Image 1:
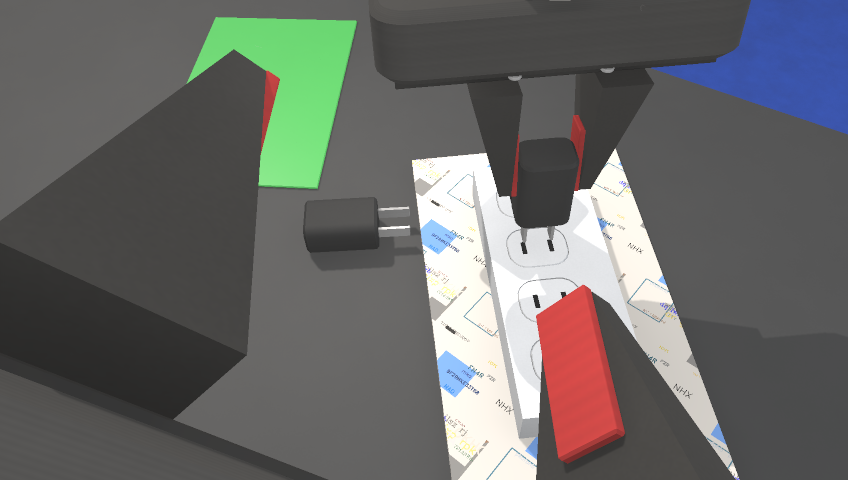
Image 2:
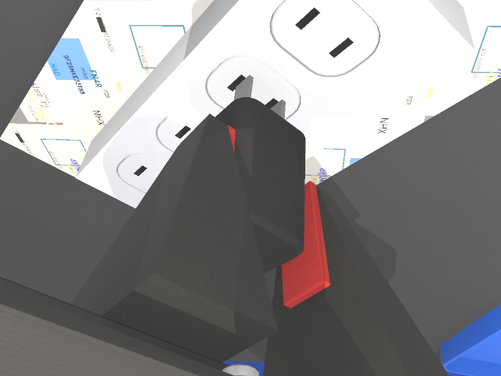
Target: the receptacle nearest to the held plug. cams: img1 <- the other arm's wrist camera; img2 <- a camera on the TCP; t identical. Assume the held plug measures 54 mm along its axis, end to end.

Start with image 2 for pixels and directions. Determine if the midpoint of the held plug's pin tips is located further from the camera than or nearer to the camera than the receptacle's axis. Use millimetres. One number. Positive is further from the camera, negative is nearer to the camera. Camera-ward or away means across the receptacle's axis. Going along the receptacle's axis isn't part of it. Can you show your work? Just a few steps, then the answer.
Image 2: tip at (261, 93), receptacle at (253, 94)
Image 1: tip at (536, 236), receptacle at (537, 246)
Let g be the gap along the axis, d the offset away from image 2's camera, and s the offset to the right in image 2
s ≈ 2.3 mm
In image 2 it looks -0.7 mm out along the axis: 0.66 g + 0.75 d - 0.01 s = -0.7
In image 1 it looks 4.6 mm out along the axis: 0.61 g - 0.49 d + 0.62 s = 4.6
Solving: g = 2.6 mm, d = -3.2 mm
Answer: -3.2
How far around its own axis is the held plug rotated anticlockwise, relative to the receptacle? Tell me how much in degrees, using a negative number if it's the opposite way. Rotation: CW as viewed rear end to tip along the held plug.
-1
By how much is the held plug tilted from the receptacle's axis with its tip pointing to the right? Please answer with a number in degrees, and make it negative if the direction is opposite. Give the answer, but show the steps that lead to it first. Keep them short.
Tip at (261, 93)
30 mm back along its center line: (252, 168)
If it were straight, that would be at (249, 171)
The difference has a component of 3.1 px to the right
At about 3.89 px/mm, that's 3.1 / 3.89 = 0.8 mm
Its rear end leans asin(0.8 / 30) = 2° that way, so its tip points to the left
Answer: -2
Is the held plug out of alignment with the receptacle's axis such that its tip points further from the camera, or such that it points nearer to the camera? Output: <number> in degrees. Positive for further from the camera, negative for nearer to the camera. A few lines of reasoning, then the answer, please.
Tip at (261, 93)
30 mm back along its center line: (252, 168)
If it were straight, that would be at (249, 171)
The difference has a component of 3.0 px nearer to the camera
At about 2.49 px/mm, that's 3.0 / 2.49 = 1.2 mm
Its rear end leans asin(1.2 / 30) = 2° that way, so its tip points further from the camera
Answer: 2
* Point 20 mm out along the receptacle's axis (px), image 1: (541, 219)
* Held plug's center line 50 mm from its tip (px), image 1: (546, 158)
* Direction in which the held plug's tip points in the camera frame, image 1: [0.04, 0.65, 0.76]
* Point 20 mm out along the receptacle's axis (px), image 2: (245, 142)
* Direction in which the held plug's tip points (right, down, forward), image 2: [0.08, -0.76, 0.64]
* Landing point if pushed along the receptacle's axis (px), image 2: (261, 88)
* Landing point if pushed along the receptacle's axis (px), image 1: (536, 240)
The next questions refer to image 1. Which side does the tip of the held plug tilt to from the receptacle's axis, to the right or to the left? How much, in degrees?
Right, 1°
